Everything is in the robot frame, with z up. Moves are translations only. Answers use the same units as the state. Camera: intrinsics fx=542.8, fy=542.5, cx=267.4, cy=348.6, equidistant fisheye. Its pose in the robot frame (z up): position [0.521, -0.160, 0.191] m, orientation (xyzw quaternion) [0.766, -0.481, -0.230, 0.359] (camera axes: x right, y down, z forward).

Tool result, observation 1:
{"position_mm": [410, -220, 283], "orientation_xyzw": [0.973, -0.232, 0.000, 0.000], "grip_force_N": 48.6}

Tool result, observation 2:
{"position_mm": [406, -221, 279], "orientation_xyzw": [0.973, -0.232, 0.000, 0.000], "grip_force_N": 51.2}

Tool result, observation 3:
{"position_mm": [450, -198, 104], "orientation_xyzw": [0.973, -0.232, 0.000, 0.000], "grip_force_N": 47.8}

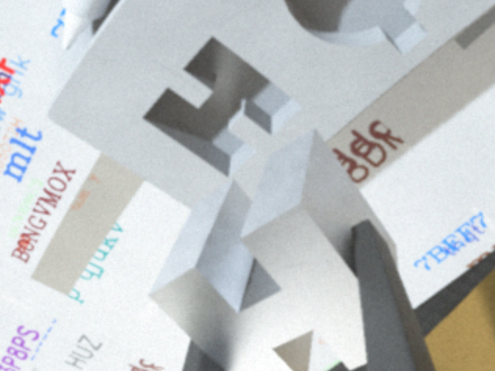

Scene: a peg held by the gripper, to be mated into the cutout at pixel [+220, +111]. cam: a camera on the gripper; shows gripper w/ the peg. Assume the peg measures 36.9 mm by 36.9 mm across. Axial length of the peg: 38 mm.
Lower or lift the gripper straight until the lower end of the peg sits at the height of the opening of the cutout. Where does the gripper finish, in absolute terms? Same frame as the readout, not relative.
[450, -198, 41]

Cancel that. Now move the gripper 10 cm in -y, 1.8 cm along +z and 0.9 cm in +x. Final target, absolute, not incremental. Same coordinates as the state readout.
[459, -298, 122]
